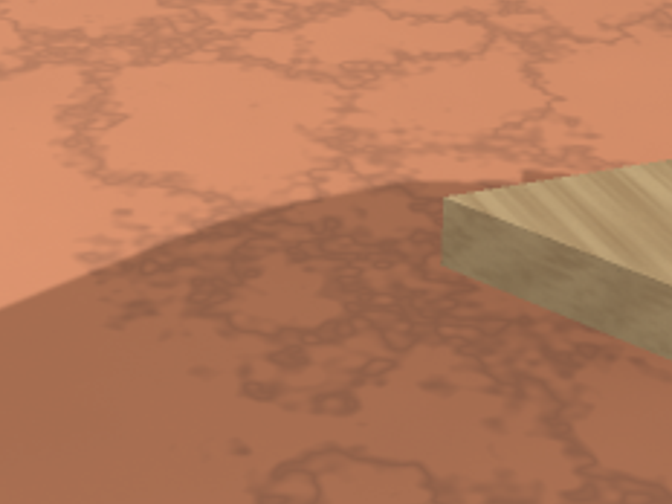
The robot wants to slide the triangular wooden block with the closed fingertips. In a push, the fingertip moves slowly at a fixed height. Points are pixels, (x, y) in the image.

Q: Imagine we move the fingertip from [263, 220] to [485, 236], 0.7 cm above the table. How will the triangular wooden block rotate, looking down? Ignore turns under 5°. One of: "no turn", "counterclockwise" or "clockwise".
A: no turn
